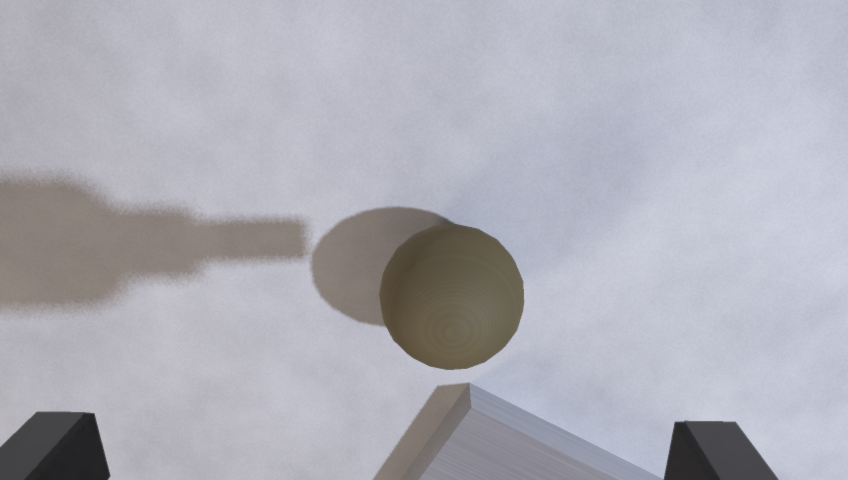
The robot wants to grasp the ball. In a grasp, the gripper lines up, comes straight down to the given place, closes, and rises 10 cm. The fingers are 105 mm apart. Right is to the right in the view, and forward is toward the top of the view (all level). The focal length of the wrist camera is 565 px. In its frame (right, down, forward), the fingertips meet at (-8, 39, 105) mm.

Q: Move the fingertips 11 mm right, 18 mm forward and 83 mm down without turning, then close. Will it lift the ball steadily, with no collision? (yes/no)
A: no

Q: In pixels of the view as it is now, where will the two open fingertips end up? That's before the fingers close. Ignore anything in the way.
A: (273, 214) and (610, 216)

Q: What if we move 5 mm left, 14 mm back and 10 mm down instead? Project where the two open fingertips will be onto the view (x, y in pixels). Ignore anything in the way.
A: (120, 463) and (615, 471)

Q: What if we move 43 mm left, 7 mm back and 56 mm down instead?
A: (70, 326) and (436, 330)
